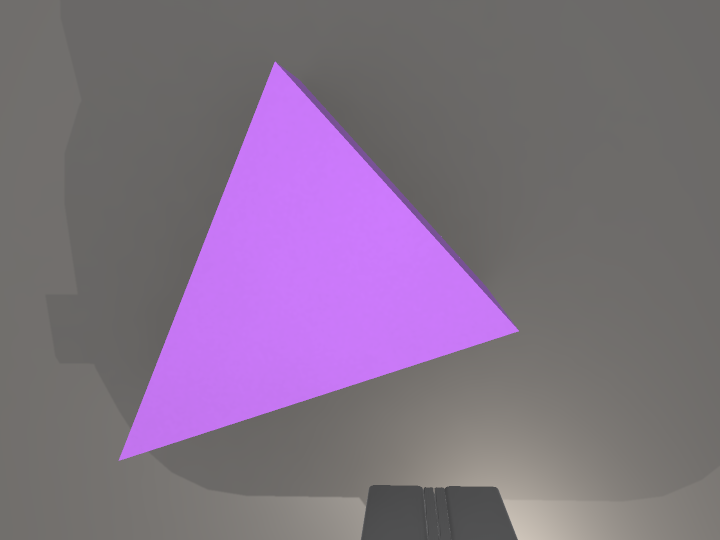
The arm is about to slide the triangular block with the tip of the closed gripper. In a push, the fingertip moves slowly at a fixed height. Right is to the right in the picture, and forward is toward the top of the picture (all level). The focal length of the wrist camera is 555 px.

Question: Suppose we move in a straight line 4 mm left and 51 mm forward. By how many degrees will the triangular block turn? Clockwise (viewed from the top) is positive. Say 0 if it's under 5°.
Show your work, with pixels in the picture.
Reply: The push goes from (430, 527) to (416, 241).
In the picture, it goes mostly up.
The center of mass is at (309, 275).
The push's line passes right of the center of mass.
Pushing up, right of the center of mass, turns it counterclockwise.
Answer: -45

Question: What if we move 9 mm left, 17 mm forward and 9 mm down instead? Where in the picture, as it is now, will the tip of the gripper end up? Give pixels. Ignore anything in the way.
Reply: (378, 415)

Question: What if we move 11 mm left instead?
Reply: (371, 527)
